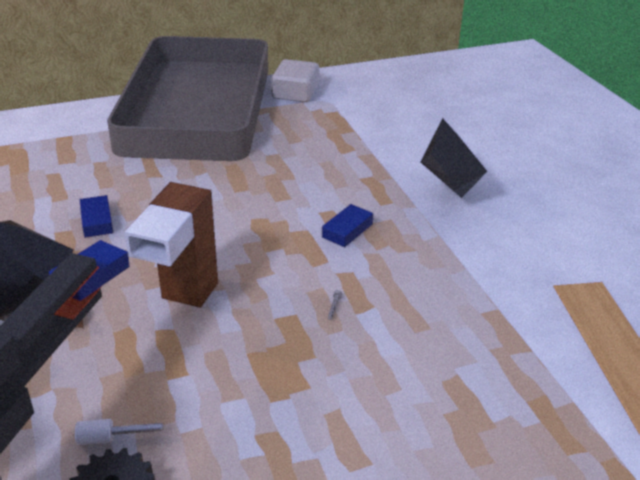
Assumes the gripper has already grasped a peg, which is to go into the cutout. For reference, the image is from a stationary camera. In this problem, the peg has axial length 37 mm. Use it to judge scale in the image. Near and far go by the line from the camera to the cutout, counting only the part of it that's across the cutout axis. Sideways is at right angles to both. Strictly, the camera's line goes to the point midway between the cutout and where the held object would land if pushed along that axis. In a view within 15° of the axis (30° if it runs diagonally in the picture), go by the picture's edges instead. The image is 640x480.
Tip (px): x=115, y=252
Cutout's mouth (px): x=147, y=249
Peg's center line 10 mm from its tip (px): x=102, y=261
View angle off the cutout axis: 47 degrees
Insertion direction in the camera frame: [0.32, -0.55, 0.77]
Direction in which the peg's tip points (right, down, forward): [0.52, -0.45, 0.73]
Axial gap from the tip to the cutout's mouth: 19.6 mm
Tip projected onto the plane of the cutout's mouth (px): x=133, y=232

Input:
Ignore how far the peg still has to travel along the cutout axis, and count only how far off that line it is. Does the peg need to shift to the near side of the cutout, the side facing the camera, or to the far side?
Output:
far

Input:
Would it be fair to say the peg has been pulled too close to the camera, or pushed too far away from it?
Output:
pulled

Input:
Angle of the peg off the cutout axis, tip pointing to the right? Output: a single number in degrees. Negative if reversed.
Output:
+12

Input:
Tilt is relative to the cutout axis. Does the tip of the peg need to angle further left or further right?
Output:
Further left

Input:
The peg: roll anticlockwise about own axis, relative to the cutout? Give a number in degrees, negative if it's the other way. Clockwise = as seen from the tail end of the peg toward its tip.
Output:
0
